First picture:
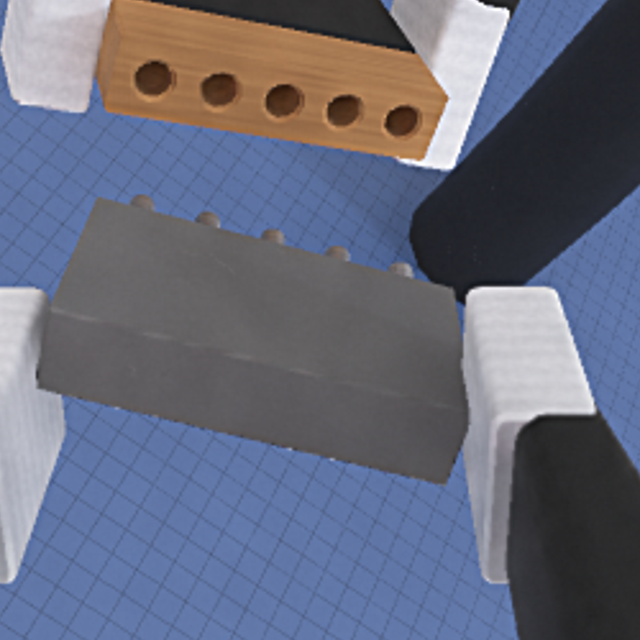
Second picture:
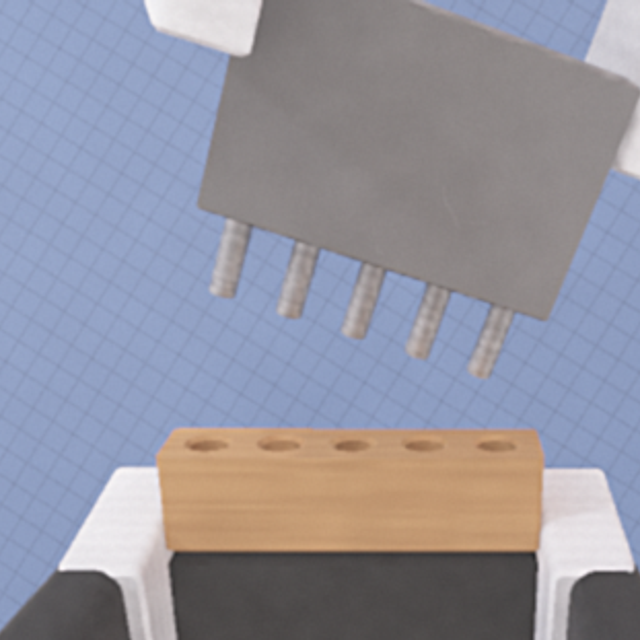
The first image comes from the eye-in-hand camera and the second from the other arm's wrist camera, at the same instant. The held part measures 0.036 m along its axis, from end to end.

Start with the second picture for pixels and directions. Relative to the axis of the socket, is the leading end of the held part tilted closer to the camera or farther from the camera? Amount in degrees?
7.3° farther
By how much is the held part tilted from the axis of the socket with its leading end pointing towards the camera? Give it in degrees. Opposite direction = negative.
-7.3
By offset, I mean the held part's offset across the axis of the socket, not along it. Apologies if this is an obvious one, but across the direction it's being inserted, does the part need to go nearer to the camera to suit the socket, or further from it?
nearer
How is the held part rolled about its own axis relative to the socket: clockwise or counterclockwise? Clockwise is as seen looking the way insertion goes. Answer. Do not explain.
counterclockwise
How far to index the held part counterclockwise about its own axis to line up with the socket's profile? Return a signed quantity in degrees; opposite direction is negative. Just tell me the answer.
-1.6
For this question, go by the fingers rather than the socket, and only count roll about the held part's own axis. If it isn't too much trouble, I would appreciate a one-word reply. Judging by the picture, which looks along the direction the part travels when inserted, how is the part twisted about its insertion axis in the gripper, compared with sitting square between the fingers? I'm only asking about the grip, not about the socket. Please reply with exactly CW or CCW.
CW
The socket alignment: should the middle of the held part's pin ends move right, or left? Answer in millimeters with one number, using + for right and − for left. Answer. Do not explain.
-0.4
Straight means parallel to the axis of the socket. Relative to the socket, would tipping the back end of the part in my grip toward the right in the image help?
No
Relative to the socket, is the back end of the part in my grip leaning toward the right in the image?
Yes
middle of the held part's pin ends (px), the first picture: (272, 240)
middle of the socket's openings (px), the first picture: (283, 103)
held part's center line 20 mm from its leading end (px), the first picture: (263, 319)
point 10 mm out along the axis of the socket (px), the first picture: (304, 145)
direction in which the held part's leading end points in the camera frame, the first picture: [0.01, -0.47, 0.88]
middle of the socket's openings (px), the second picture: (352, 443)
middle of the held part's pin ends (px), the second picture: (353, 333)
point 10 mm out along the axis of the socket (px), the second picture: (350, 355)
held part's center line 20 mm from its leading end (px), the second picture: (404, 171)
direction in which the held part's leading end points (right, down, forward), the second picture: [-0.32, 0.83, 0.46]
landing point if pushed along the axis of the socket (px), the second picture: (355, 404)
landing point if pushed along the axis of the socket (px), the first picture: (255, 200)
